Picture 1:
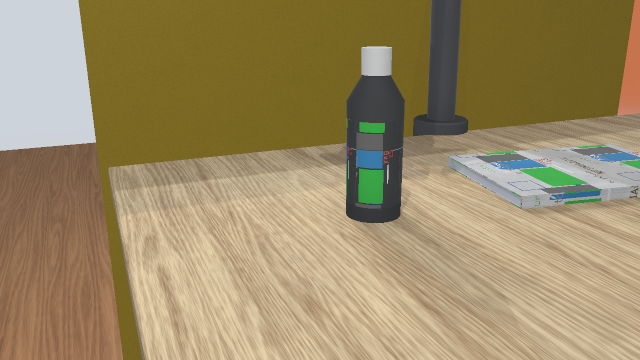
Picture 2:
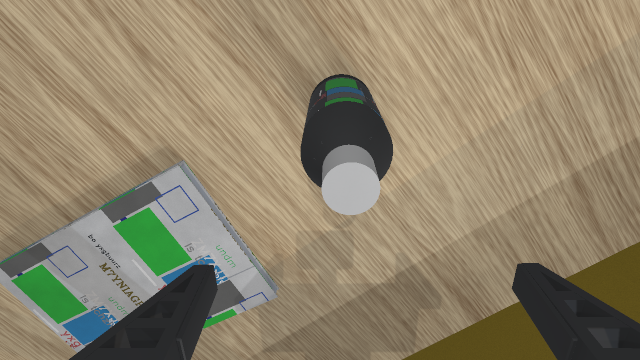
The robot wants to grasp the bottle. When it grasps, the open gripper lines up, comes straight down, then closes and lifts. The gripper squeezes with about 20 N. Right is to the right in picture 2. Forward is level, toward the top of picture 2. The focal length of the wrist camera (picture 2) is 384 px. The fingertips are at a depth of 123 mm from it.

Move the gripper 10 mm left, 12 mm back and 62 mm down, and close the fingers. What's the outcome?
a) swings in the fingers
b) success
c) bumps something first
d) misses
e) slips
d

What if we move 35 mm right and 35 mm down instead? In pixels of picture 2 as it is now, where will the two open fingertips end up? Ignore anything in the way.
[325, 222] and [563, 220]

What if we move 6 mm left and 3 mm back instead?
[199, 284] and [493, 283]

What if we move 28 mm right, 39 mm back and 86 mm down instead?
[313, 236] and [483, 235]

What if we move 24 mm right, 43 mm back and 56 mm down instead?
[302, 274] and [494, 273]

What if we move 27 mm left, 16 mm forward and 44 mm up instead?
[18, 351] and [491, 351]

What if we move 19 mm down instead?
[229, 244] and [491, 242]

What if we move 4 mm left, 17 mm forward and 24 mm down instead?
[216, 196] and [481, 194]
